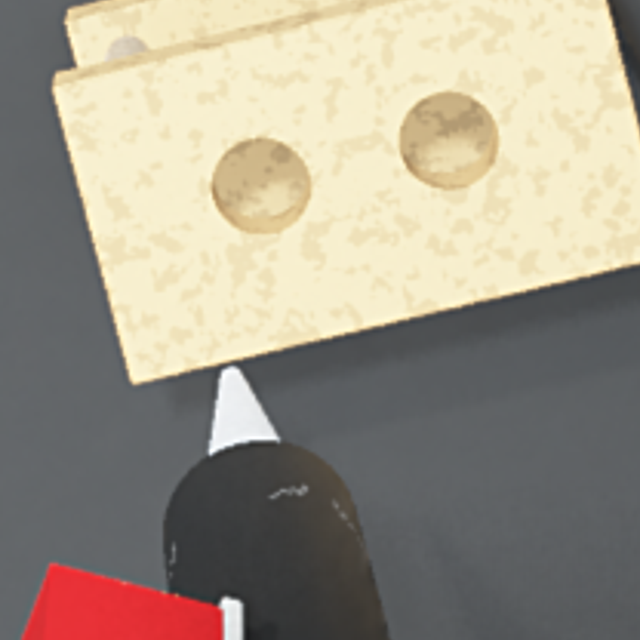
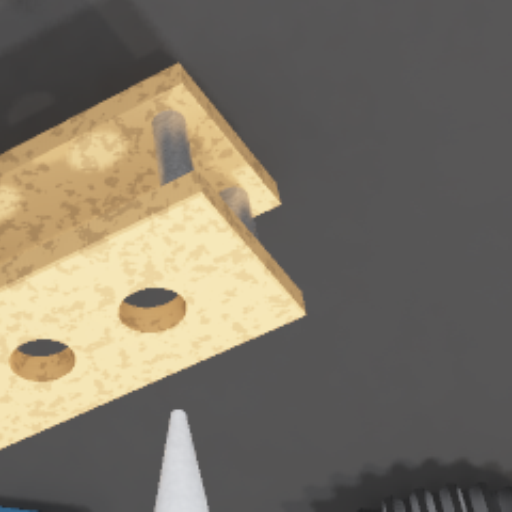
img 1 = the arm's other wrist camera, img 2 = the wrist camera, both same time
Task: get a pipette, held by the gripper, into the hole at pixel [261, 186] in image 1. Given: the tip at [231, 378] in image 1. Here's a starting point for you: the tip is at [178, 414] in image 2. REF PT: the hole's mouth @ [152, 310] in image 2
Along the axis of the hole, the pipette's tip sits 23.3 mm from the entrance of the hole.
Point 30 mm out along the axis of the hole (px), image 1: [274, 323]
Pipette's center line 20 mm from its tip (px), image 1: [256, 510]
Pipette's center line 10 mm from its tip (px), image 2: [180, 485]
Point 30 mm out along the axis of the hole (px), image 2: [175, 502]
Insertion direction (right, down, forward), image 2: [-0.04, -0.61, 0.79]
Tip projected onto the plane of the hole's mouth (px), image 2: [159, 269]
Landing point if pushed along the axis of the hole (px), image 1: [226, 265]

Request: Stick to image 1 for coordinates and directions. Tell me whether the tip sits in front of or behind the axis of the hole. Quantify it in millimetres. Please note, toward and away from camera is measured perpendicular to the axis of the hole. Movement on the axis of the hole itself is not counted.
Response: 8 mm behind

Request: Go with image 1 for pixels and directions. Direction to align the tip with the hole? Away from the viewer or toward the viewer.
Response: Toward

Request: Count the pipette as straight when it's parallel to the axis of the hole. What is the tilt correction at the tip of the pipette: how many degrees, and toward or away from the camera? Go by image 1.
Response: 3° away from the camera

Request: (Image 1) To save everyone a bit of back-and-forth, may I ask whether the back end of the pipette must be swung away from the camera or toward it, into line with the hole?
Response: Toward

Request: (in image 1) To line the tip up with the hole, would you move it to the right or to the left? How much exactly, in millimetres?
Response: 4 mm right

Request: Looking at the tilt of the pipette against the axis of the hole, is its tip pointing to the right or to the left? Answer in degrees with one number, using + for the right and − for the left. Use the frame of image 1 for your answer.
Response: -4
